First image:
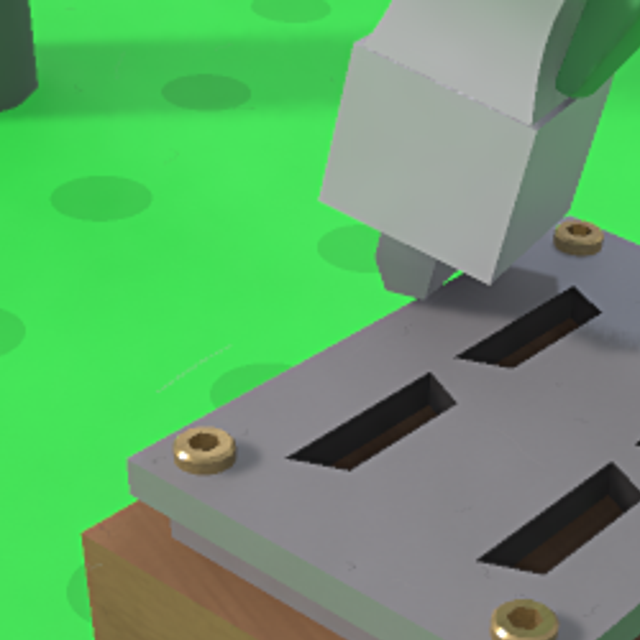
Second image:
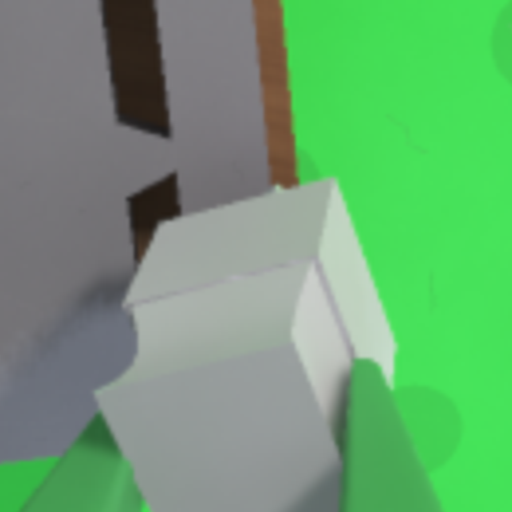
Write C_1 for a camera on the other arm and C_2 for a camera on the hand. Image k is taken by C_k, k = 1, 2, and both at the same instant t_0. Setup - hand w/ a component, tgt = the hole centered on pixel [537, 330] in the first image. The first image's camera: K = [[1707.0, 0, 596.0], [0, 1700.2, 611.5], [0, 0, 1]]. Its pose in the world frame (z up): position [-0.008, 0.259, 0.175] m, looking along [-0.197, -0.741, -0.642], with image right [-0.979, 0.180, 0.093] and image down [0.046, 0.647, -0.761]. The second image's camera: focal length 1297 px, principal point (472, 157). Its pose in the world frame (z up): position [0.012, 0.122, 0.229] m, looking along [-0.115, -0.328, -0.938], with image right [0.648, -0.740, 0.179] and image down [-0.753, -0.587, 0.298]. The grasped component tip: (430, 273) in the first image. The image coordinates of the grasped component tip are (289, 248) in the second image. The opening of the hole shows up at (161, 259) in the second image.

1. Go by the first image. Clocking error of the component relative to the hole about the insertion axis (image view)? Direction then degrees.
CCW 14 deg
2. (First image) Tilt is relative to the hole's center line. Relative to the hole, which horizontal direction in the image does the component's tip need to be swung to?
Right
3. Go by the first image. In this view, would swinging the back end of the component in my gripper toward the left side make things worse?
No
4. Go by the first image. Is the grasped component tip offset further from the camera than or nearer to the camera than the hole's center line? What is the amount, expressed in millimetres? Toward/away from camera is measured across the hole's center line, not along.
further, 10 mm
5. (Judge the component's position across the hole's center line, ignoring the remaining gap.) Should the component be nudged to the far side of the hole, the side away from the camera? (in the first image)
No
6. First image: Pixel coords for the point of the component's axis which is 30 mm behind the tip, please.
(495, 41)
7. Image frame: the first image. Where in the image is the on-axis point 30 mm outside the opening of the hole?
(557, 82)
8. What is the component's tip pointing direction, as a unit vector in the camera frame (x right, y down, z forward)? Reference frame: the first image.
[-0.30, 0.72, 0.63]
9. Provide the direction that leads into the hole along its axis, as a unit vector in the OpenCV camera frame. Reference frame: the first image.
[-0.09, 0.76, 0.64]
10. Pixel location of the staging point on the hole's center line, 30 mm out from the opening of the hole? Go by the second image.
(147, 366)
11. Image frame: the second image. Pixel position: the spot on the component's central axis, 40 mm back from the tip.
(241, 439)
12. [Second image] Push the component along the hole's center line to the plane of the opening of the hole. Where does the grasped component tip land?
(289, 245)
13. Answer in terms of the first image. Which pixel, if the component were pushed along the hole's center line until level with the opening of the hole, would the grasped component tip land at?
(430, 280)
